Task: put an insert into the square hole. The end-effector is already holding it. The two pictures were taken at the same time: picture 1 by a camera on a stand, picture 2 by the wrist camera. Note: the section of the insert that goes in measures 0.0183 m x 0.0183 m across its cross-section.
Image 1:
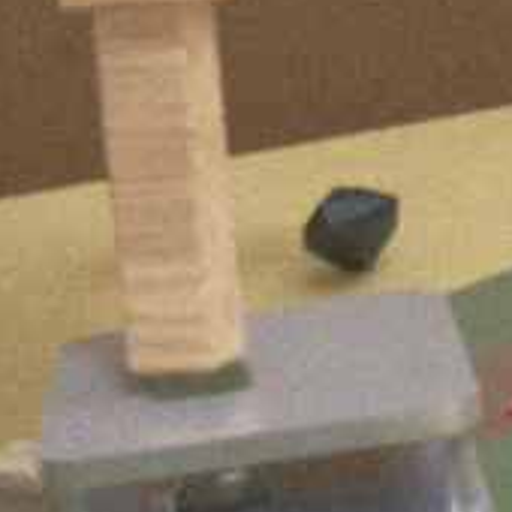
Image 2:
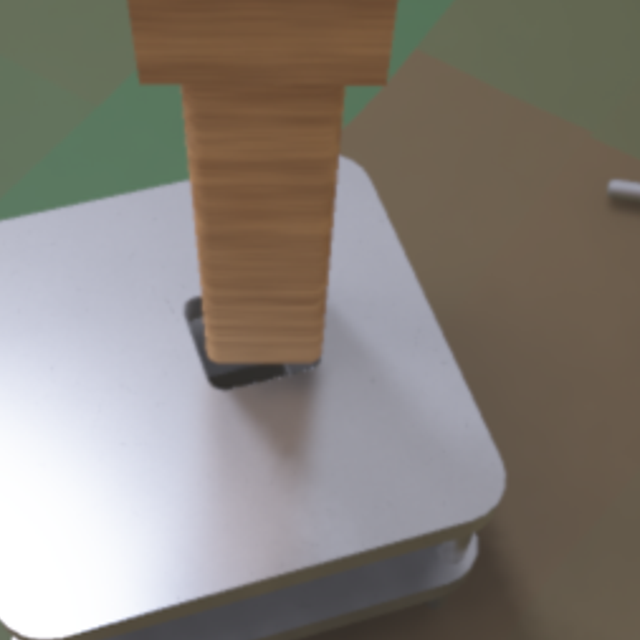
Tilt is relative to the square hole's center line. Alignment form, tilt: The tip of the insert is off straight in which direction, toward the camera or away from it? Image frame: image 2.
The tip is off straight by 6° away from the camera.

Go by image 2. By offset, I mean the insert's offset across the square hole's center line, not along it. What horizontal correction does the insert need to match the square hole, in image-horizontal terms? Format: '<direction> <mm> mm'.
left 2 mm

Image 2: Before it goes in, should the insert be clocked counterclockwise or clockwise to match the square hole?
counterclockwise

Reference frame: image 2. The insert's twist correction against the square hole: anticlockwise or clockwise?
The twist correction is anticlockwise.

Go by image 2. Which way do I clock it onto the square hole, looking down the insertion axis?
Counterclockwise
